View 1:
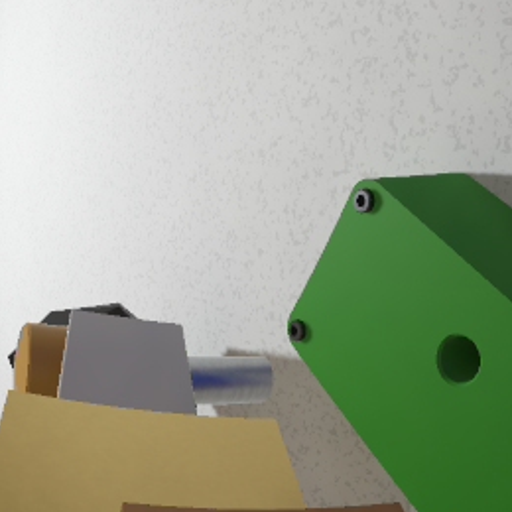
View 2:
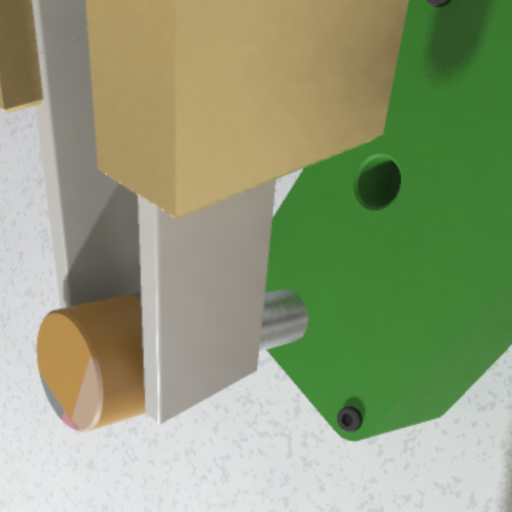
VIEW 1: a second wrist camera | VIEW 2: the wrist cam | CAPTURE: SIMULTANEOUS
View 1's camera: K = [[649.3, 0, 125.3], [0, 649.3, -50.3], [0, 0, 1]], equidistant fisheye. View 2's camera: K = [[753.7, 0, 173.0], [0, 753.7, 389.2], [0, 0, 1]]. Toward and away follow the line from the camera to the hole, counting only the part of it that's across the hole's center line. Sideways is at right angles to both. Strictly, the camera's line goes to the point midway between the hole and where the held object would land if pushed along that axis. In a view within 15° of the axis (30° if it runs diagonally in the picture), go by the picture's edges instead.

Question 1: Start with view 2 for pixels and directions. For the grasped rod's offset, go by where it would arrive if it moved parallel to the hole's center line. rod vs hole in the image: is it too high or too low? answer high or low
low

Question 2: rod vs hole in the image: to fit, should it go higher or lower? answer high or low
high

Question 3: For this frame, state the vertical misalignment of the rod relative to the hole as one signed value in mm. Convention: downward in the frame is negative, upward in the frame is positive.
-27 mm

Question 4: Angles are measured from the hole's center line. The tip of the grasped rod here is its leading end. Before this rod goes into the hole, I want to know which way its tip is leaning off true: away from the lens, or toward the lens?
Toward the lens

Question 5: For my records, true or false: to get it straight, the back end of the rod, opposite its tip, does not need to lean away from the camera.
True

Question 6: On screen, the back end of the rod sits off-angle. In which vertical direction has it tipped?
Down

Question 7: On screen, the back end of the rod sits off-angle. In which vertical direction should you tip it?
Up
